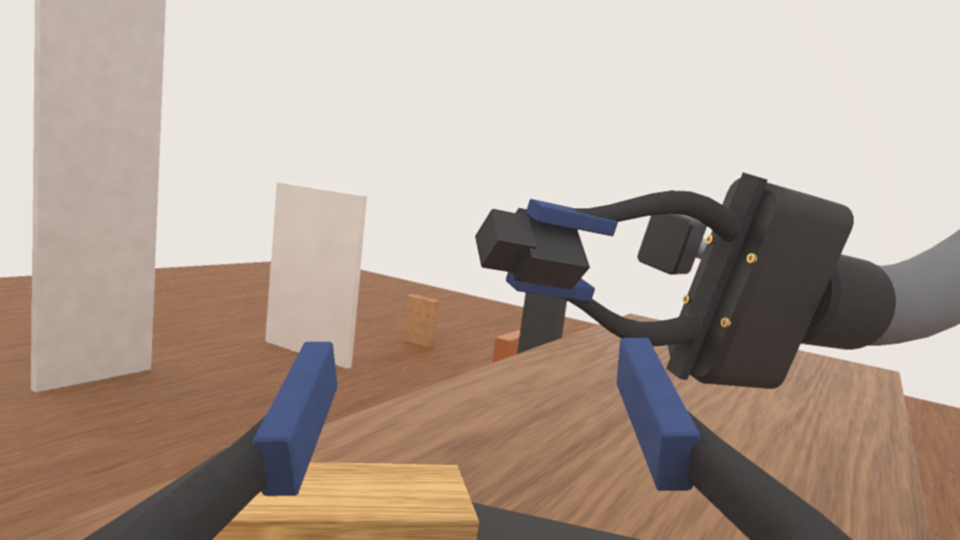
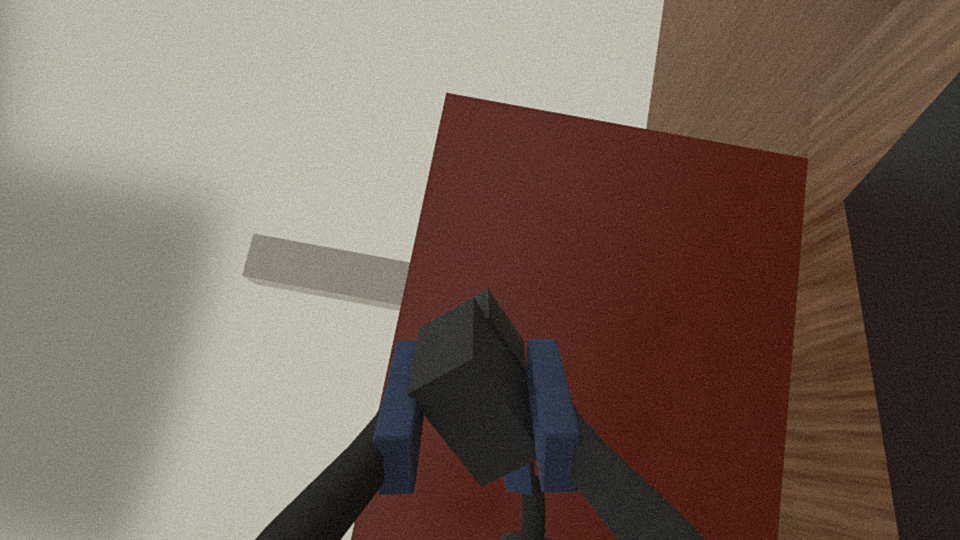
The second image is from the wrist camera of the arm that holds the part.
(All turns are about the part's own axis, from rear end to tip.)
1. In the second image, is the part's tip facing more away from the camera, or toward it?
away
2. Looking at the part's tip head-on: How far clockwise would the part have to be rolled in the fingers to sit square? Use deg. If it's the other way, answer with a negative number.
-31.6
